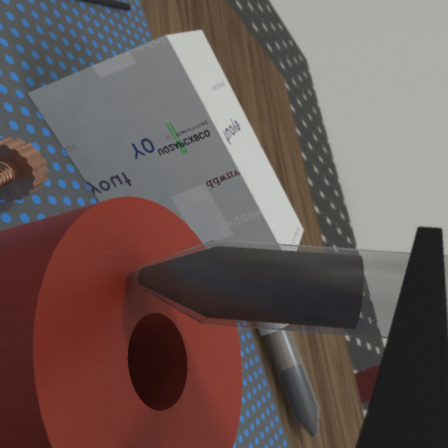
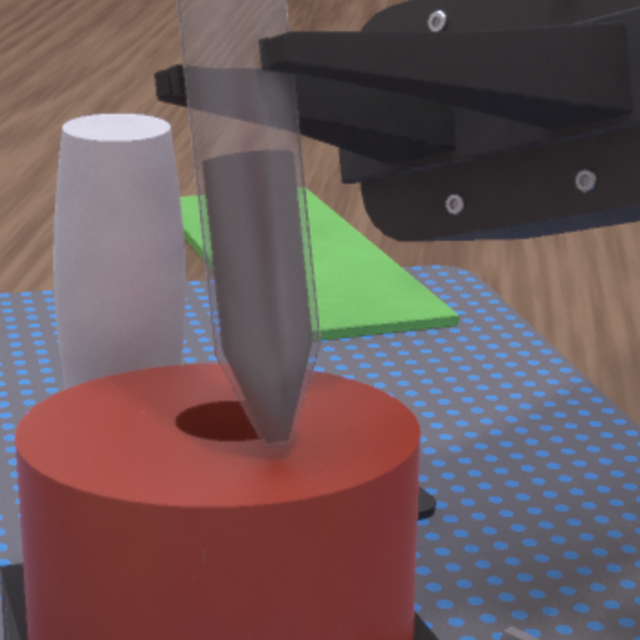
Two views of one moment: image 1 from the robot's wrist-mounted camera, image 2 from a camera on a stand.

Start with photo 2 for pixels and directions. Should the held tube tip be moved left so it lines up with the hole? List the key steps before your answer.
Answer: Tip at (278, 445), hole at (233, 420)
Gap along the axis ≈ 2.1 mm
Pushed straight in, it lands at (277, 456)
Its miss has a component of 44.2 px right
Scale that way ≈ 5.26 px/mm
Offset = 44.2 / 5.26 = 8.4 mm
Answer: yes

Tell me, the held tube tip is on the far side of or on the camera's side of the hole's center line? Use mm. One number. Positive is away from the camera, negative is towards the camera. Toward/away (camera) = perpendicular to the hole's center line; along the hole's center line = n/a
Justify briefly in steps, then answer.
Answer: Photo 2: tip at (278, 445), hole at (233, 420)
Photo 1: tip at (139, 276), hole at (160, 360)
Let g be the gap along the axis, d the offset away from photo 2's camera, and s the offset to the right in photo 2
s ≈ 8.4 mm
In photo 2 it looks -4.8 mm out along the axis: 0.94 g + 0.35 d - 0.01 s = -4.8
In photo 1 it looks -20.2 mm across the axis (down is positive): 0.99 d - 0.12 s = -20.2
Solving: g = 2.2 mm, d = -19.4 mm
Answer: -19.4

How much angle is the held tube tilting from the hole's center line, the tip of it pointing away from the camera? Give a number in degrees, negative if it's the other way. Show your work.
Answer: If it were straight, the held tube would be seen about 69° from end-on
It's seen about 87° from end-on
Its tail end leans 87 - 69 = 18° away from the camera, so its tip points towards the camera
Answer: -18
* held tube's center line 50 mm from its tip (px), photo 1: (346, 291)
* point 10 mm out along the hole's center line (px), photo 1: (198, 350)
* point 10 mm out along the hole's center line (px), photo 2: (233, 371)
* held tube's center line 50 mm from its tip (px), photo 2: (249, 172)
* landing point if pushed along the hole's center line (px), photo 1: (131, 278)

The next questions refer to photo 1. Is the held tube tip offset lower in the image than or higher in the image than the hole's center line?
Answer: higher

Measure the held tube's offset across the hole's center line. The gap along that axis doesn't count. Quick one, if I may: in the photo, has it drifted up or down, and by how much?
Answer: Up, 20.7 mm

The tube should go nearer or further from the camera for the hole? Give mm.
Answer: Further, 4.2 mm.

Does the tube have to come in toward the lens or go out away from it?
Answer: out
